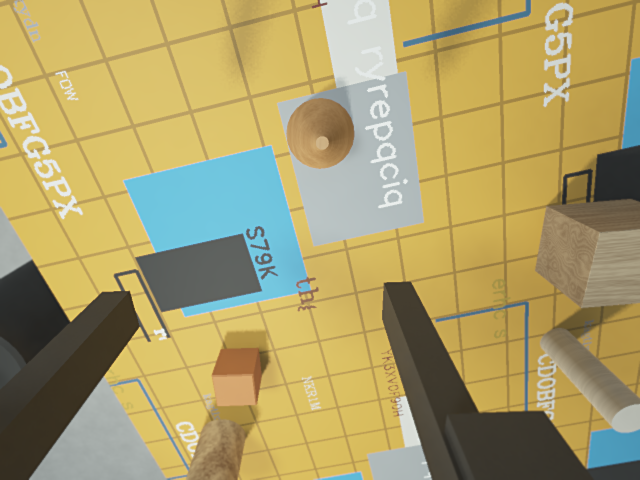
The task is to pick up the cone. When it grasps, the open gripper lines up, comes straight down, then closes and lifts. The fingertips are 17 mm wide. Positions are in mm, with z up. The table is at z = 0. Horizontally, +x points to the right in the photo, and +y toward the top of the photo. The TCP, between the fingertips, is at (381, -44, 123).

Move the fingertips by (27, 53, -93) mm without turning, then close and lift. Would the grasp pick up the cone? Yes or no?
Yes

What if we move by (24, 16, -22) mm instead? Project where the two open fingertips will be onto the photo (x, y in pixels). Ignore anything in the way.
(208, 246) and (430, 239)

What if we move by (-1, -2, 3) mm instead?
(132, 316) and (381, 307)
